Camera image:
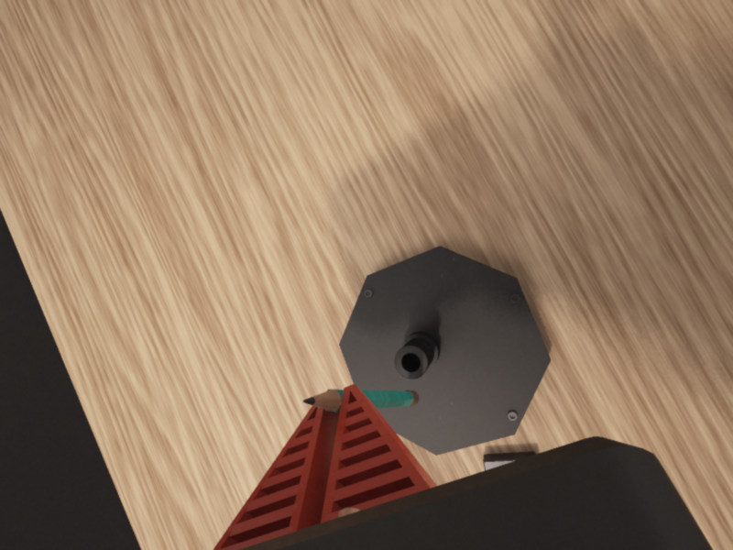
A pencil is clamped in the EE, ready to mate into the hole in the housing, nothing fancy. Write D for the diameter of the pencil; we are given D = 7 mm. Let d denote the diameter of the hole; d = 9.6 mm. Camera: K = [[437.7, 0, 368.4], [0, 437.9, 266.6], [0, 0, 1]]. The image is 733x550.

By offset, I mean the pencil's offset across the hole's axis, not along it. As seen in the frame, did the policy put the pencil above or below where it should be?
Below
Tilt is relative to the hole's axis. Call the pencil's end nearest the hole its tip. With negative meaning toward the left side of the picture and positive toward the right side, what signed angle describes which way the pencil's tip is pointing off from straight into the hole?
+5°
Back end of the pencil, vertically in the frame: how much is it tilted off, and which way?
17°, up
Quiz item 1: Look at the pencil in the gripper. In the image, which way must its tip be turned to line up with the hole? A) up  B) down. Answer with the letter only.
A
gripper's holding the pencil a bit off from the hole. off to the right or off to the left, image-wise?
to the right
